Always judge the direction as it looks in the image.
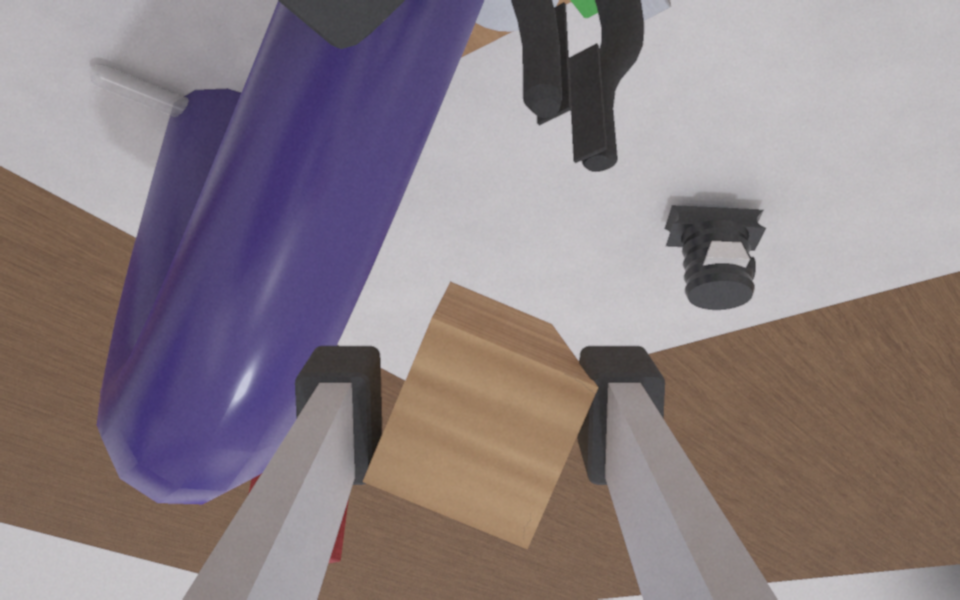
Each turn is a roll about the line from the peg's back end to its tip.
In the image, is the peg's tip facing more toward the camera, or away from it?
away
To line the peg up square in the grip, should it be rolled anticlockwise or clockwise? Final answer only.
anticlockwise
